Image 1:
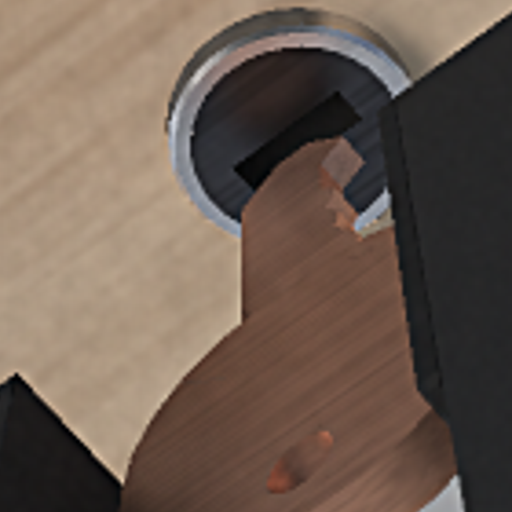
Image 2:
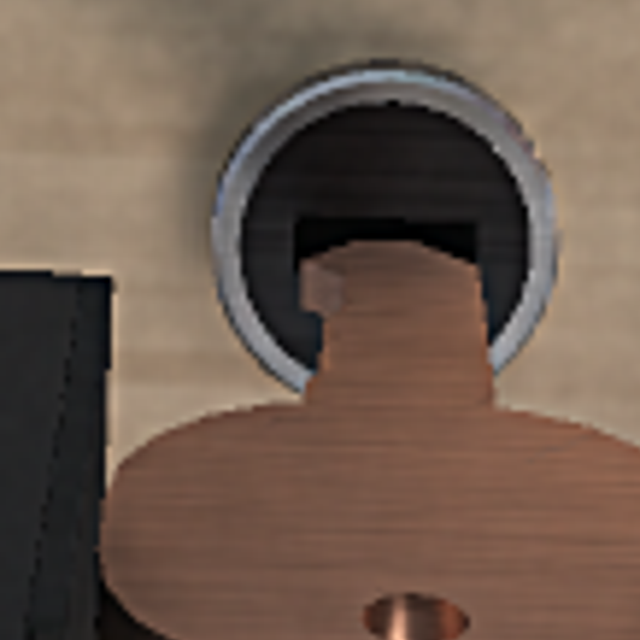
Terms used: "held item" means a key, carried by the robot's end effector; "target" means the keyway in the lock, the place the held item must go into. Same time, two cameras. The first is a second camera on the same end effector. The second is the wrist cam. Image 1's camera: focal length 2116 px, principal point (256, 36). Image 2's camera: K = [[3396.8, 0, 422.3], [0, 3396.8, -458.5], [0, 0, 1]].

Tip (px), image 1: (303, 166)
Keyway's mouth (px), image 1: (297, 143)
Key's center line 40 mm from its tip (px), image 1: (321, 498)
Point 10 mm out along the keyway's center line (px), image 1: (311, 218)
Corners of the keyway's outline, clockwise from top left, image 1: (231, 167), (337, 90), (362, 118), (257, 195)
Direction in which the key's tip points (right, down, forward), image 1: [0.00, -0.34, 0.94]
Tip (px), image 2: (385, 262)
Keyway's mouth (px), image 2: (385, 246)
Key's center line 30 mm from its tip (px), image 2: (405, 550)
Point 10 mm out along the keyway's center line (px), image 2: (393, 301)
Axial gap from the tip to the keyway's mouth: 3.3 mm
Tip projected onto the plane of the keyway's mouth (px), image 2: (383, 245)
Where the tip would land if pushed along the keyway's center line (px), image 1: (298, 142)

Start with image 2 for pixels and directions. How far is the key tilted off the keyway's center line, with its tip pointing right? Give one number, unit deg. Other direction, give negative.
0.4

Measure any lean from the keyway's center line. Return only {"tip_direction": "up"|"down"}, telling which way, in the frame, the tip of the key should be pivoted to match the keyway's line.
{"tip_direction": "down"}

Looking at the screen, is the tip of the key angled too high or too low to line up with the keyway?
Too high

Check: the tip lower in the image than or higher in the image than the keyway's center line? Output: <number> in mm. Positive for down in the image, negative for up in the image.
0.0
